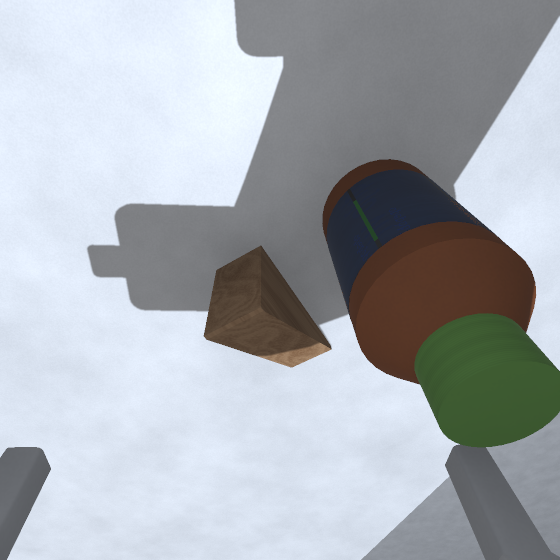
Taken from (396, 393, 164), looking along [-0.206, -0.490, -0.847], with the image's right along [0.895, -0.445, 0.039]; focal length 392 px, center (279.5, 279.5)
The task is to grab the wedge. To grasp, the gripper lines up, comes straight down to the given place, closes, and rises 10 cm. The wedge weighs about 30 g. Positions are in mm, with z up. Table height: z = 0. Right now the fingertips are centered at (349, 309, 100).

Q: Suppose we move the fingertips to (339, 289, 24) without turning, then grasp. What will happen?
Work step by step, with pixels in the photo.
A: Open fingertips: (138, 335) and (370, 337)
Their height above the table: 24 mm
Way in: clear.
The fingers overlap it by 14 mm from their tips.
They meet a corner or a slope.
That's too steep for friction to hold.
Answer: It slips out of the fingers as they lift.

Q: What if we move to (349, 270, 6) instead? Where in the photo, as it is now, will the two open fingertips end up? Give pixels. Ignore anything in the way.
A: (188, 329) and (393, 332)

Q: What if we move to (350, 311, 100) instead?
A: (41, 453) and (448, 450)

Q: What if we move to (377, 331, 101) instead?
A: (67, 370) and (545, 372)

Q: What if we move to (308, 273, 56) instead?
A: (83, 436) and (334, 435)

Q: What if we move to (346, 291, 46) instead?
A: (135, 360) and (397, 362)
